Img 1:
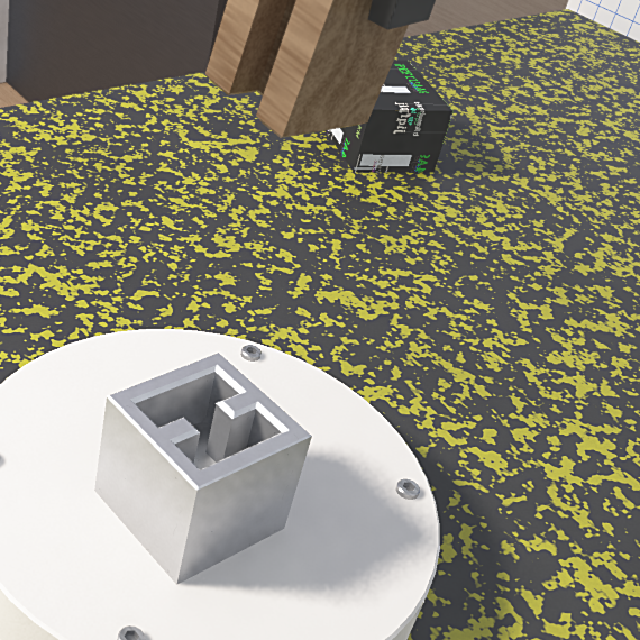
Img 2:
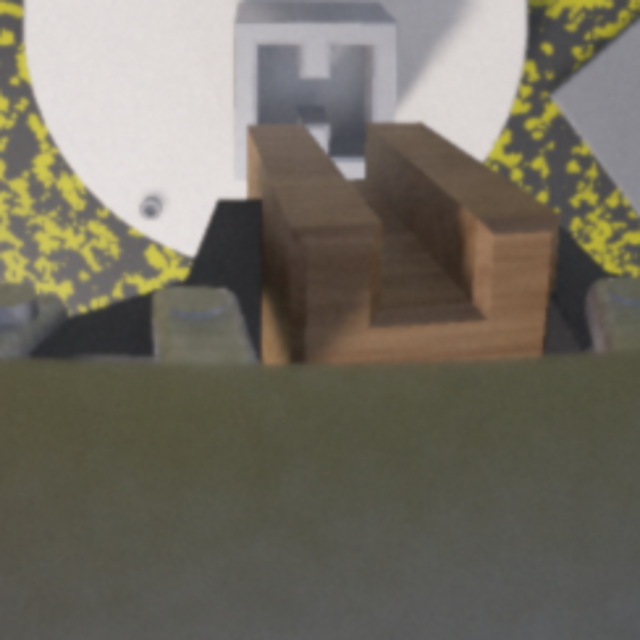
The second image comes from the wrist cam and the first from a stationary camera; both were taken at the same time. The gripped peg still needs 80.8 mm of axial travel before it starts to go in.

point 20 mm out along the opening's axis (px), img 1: [222, 351]
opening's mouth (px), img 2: [315, 102]
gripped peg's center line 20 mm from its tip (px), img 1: [318, 9]
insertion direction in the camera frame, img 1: [-0.11, 0.78, 0.62]

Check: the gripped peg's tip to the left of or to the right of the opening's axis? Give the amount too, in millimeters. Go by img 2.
left, 1.9 mm

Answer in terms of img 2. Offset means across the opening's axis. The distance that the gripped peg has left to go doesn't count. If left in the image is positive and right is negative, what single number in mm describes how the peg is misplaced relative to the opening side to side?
+1.9 mm
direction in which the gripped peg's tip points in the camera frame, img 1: [-0.23, 0.75, 0.62]
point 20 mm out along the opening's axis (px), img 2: [320, 125]
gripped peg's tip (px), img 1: [284, 103]
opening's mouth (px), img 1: [209, 414]

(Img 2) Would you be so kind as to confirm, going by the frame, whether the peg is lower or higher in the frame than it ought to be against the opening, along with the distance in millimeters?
Higher, 4.7 mm

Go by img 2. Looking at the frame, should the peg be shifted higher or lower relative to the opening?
Lower
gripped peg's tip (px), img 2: [332, 207]

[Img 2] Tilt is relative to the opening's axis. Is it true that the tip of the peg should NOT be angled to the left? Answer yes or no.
yes

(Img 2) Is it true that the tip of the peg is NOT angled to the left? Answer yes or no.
no
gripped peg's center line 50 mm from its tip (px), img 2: [426, 352]
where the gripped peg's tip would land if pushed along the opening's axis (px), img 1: [218, 403]
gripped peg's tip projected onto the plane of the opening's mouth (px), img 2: [306, 82]

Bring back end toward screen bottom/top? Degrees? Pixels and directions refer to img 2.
Toward screen bottom, 5°

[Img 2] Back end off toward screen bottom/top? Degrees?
Toward screen top, 5°
